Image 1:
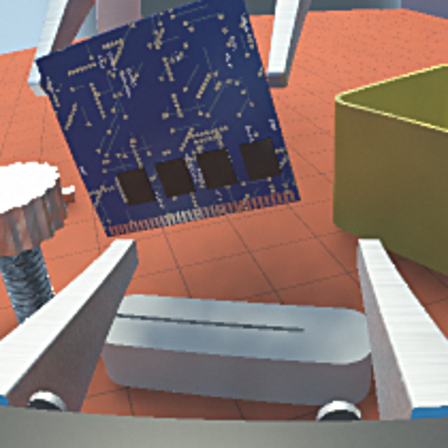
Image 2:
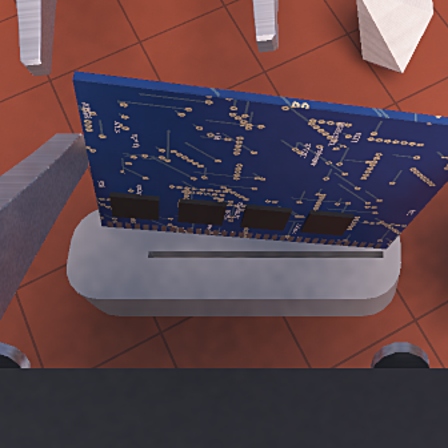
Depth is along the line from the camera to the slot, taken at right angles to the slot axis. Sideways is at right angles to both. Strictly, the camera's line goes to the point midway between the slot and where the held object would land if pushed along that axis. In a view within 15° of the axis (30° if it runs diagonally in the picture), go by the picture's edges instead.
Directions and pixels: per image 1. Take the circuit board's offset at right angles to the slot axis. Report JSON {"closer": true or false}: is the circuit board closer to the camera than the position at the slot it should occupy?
{"closer": false}
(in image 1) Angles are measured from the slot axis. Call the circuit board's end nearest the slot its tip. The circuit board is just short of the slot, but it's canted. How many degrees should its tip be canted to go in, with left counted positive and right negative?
+12.9°
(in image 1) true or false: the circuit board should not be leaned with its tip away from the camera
false
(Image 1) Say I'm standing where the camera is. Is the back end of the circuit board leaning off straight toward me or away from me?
Away
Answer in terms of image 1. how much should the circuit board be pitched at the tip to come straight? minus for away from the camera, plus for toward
-4.7°
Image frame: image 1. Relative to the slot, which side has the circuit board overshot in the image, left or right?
Right
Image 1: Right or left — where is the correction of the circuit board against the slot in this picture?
Left
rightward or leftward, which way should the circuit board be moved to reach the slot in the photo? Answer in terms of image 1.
leftward
